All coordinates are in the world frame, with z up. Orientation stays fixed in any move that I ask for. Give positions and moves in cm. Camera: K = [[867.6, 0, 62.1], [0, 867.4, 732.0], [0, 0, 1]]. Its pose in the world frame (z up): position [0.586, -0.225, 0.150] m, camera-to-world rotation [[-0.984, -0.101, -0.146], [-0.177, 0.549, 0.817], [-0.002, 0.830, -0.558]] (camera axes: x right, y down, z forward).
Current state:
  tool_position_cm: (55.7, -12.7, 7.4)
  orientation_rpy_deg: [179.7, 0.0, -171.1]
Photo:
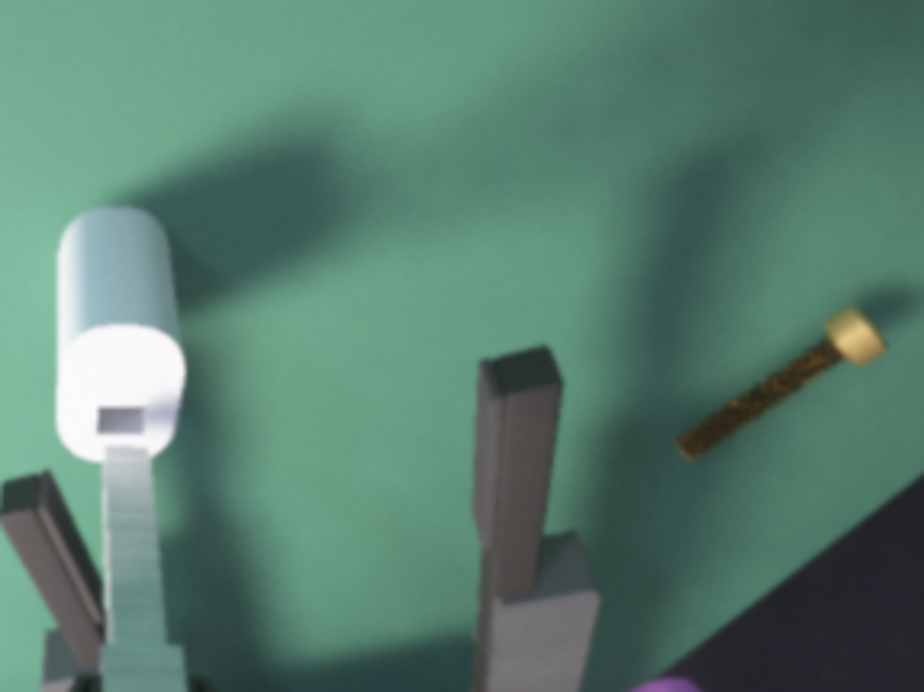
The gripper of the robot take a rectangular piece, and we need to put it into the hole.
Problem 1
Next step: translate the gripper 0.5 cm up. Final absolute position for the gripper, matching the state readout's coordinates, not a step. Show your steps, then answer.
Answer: Now at (55.7, -12.7, 7.4)
Move by (0.0, 0.0, 0.5)
x: 55.7 + 0.0 = 55.7
y: -12.7 + 0.0 = -12.7
z: 7.4 + 0.5 = 7.9
Answer: (55.7, -12.7, 7.9)
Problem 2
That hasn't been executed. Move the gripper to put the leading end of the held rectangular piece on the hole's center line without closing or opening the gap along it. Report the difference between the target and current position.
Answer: (0.1, -0.2, 0.0)
